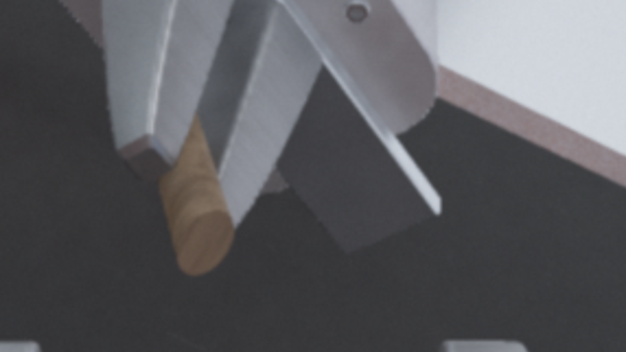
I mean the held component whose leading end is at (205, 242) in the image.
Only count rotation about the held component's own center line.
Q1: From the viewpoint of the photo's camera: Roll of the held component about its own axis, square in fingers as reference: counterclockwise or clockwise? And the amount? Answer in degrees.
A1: counterclockwise, 25°
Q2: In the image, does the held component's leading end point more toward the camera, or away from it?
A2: toward
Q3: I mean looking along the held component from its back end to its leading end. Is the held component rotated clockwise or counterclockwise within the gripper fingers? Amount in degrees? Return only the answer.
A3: clockwise, 25°
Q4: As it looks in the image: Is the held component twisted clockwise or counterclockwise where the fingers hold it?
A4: counterclockwise
